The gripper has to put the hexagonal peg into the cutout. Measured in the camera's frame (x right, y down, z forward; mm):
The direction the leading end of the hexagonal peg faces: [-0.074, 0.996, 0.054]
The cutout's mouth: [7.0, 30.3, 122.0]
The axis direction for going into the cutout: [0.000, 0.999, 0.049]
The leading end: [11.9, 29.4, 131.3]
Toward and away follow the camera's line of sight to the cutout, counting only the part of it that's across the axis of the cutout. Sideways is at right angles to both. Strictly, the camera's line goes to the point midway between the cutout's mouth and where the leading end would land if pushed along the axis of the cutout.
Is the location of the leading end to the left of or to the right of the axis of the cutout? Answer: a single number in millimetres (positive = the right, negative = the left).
4.2
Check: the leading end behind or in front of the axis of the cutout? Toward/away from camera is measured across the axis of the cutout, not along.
behind
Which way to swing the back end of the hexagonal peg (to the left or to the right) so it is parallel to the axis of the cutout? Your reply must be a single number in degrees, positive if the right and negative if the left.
-4
